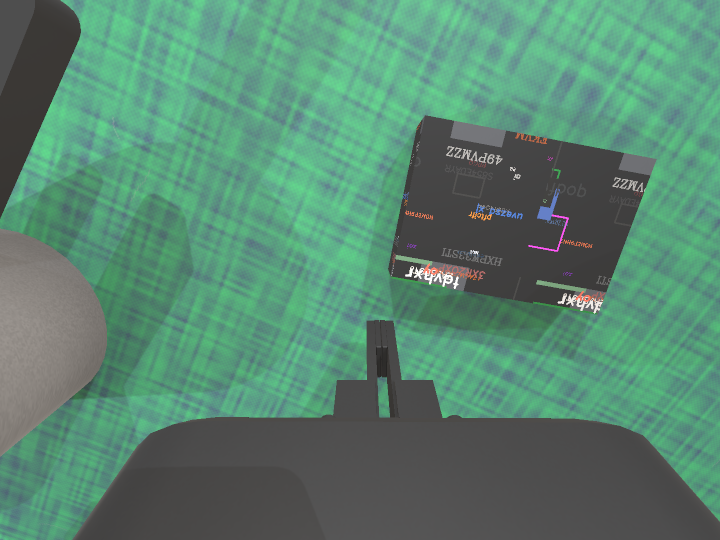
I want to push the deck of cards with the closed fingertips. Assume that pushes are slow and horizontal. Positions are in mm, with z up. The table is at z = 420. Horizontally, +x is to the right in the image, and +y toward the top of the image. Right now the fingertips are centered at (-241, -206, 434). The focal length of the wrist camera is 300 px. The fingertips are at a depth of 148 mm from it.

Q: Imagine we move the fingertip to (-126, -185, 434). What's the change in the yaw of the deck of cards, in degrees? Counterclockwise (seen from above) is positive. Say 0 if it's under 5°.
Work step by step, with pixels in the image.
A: The push goes from (379, 334) to (623, 294).
In the image, it goes mostly right.
The center of mass is at (506, 220). Projected to the push's height, it's at (511, 220).
The push's line passes below the center of mass.
Pushing right, below the center of mass, turns it counterclockwise.
Answer: 14

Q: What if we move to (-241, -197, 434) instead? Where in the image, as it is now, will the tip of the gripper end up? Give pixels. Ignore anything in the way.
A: (379, 316)

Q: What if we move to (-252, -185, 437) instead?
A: (356, 294)

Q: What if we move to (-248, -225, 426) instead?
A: (364, 359)

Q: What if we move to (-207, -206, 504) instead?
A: (519, 448)
